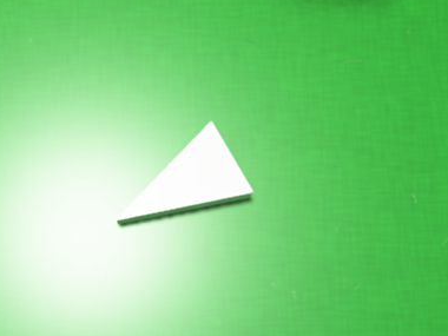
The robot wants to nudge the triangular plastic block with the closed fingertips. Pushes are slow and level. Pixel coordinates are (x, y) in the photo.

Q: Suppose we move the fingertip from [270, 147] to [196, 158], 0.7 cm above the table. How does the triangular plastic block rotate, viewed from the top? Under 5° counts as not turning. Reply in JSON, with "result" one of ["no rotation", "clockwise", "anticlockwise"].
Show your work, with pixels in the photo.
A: In the photo, it goes mostly left.
The center of mass is at [192, 180].
The push's line passes above the center of mass.
Pushing left, above the center of mass, turns it counterclockwise.
Answer: {"result": "anticlockwise"}
